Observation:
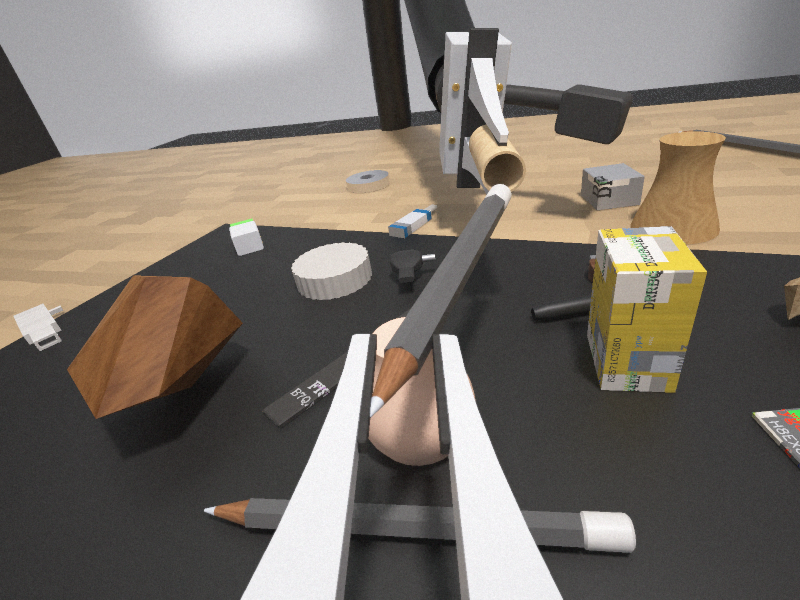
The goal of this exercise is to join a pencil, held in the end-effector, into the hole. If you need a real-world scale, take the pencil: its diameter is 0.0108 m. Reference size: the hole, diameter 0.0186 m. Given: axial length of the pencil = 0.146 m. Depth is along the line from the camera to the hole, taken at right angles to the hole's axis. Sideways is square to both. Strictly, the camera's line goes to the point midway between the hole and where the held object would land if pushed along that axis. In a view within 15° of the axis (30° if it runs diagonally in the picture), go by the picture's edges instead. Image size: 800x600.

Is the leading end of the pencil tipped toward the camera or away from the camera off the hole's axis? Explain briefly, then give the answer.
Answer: Leading end at [500, 194]
50 mm back along its center line: [475, 237]
If it were straight, that would be at [523, 242]
The difference has a component of 22.7 px toward the camera
At about 2.25 px/mm, that's 22.7 / 2.25 = 10.1 mm
Its back end leans asin(10.1 / 50) = 12° that way, so its leading end points away from the camera
Answer: Away

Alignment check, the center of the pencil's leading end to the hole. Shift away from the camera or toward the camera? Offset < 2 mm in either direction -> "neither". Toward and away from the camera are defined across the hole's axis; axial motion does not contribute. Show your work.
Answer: Leading end at [500, 194], hole at [503, 173]
Gap along the axis ≈ 3.7 mm
Pushed straight in, it lands at [499, 191]
Its miss has a component of 13.8 px away from the camera
Scale that way ≈ 1.93 px/mm
Offset = 13.8 / 1.93 = 7.2 mm
Answer: Toward

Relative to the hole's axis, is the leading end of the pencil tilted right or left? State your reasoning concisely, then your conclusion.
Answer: Leading end at [500, 194]
50 mm back along its center line: [475, 237]
If it were straight, that would be at [523, 242]
The difference has a component of 40.1 px left
At about 2.65 px/mm, that's 40.1 / 2.65 = 15.1 mm
Its back end leans asin(15.1 / 50) = 18° that way, so its leading end points right
Answer: Right
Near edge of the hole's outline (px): [495, 156]
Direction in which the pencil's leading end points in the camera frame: [0.37, -0.52, 0.77]
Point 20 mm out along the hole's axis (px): [511, 188]
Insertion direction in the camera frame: [0.01, -0.57, 0.82]
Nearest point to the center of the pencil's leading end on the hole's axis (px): [505, 175]
